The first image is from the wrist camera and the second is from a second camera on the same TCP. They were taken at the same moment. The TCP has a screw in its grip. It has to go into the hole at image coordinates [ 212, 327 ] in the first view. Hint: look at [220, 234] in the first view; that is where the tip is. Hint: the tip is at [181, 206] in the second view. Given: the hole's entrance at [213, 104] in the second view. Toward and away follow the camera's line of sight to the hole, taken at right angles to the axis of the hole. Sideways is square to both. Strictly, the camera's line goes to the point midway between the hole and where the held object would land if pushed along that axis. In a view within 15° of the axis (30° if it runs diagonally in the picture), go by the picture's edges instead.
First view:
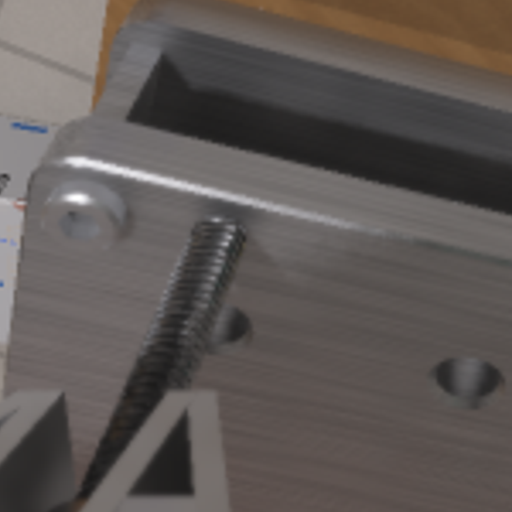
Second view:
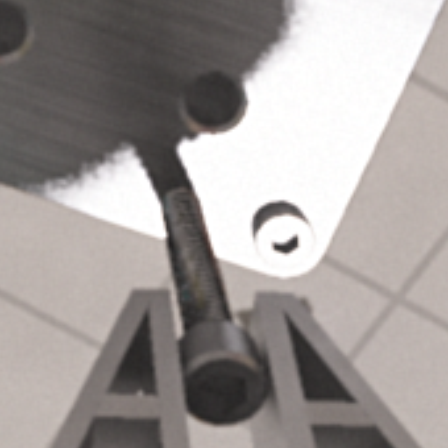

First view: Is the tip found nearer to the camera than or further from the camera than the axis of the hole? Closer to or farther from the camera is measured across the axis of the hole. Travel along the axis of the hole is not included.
nearer
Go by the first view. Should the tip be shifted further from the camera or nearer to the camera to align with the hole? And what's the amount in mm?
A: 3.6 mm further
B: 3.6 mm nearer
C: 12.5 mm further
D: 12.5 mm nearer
C
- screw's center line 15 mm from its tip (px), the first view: [162, 375]
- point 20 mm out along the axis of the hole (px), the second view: [242, 190]
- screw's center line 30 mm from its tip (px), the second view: [218, 369]
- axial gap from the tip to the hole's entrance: 0.2 mm
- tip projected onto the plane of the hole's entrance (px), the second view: [181, 206]
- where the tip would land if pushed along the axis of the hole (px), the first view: [220, 233]
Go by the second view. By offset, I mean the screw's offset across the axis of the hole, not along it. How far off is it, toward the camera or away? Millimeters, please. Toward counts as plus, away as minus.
-11.0 mm
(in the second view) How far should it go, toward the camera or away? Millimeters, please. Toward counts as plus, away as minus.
+11.0 mm
